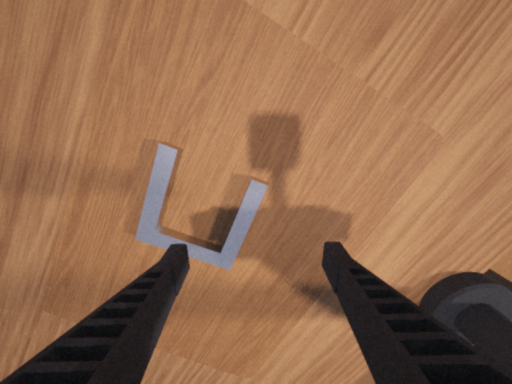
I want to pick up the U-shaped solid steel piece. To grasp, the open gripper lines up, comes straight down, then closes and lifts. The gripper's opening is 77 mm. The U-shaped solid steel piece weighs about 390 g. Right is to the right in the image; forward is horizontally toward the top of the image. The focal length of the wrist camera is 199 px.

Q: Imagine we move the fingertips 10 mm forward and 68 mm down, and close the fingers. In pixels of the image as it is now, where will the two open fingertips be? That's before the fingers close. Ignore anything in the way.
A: (211, 197) and (298, 196)

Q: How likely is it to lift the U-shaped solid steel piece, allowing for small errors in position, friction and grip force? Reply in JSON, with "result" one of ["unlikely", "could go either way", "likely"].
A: {"result": "unlikely"}
